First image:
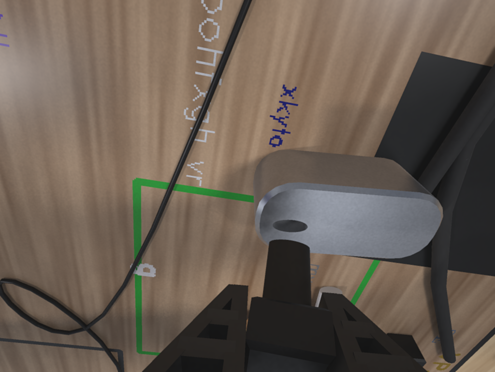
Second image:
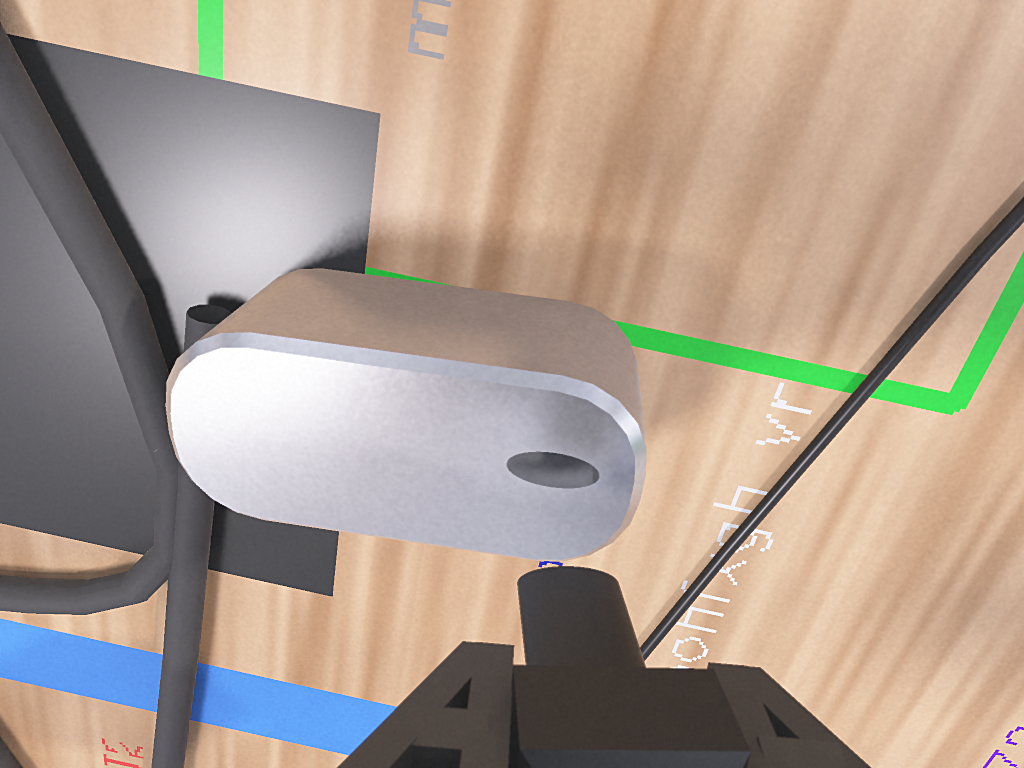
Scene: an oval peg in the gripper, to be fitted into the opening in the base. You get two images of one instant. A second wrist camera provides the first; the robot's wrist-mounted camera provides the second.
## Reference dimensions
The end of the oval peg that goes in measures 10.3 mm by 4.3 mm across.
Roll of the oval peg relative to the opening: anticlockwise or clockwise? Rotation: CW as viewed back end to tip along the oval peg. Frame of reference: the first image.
Anticlockwise
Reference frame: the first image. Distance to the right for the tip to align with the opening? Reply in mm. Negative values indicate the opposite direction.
1
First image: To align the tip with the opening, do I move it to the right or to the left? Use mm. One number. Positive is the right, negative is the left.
1
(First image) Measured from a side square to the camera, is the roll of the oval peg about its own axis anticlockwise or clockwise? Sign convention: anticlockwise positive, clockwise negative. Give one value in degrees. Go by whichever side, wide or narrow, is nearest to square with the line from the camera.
-6.6
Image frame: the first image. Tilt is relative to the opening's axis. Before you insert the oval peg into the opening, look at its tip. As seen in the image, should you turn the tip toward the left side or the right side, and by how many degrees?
The left side, 10.5 degrees
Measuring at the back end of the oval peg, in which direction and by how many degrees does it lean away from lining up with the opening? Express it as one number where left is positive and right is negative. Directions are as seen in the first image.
+10.5°
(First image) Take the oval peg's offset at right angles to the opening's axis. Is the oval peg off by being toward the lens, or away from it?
Toward the lens, 5 mm.
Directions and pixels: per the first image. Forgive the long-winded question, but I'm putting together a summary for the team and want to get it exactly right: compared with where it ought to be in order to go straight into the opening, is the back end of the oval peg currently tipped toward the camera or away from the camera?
Away
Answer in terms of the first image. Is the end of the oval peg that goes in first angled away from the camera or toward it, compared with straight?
toward
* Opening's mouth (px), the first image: (290, 226)
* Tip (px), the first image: (289, 244)
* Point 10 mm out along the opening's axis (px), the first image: (295, 249)
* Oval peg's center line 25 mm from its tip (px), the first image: (284, 349)
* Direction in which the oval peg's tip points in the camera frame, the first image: [0.15, -0.59, 0.79]
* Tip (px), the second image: (567, 582)
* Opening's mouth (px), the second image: (552, 470)
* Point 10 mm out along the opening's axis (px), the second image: (547, 523)
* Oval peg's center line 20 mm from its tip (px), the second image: (601, 740)
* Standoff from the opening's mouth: 13 mm
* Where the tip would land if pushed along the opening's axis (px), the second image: (572, 504)
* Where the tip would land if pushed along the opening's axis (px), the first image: (283, 213)
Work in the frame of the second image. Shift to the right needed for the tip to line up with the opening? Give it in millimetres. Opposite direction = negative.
-3
